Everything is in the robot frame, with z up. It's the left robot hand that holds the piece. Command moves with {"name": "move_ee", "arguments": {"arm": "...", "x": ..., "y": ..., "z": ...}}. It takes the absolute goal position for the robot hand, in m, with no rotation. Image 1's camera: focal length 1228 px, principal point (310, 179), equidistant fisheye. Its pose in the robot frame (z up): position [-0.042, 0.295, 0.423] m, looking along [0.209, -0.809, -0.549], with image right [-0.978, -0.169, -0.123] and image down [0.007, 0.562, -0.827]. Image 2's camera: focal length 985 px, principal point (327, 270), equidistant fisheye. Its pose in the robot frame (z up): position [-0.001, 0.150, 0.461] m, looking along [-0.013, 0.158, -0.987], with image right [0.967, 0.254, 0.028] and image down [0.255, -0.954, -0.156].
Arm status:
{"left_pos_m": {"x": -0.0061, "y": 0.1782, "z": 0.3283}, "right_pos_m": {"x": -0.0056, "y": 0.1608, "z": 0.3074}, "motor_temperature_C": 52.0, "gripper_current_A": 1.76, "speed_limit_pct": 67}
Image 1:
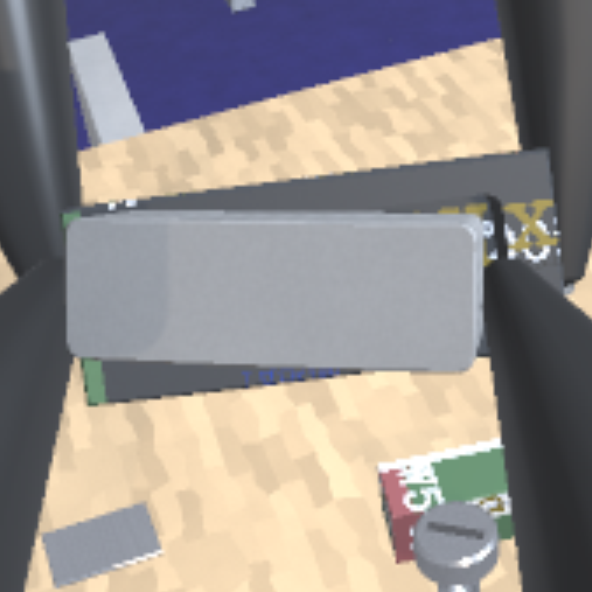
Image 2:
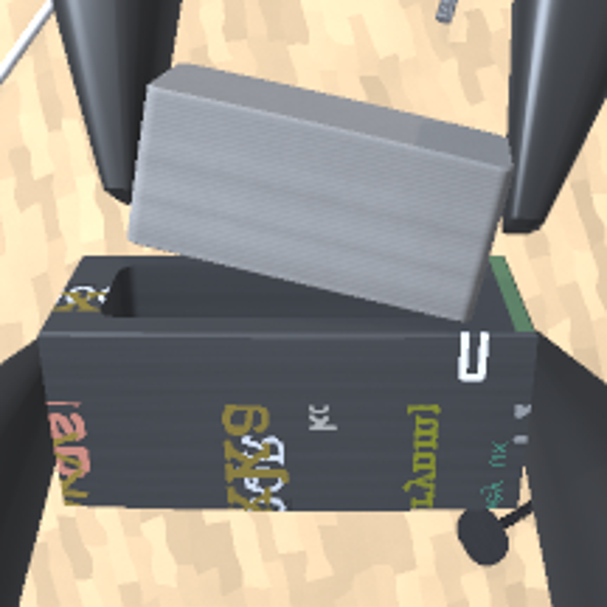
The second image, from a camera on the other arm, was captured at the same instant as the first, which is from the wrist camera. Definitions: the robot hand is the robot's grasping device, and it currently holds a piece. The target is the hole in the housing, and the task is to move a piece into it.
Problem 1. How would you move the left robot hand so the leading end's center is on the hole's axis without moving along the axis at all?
{"name": "move_ee", "arguments": {"arm": "left", "x": -0.0103, "y": 0.1780, "z": 0.3268}}
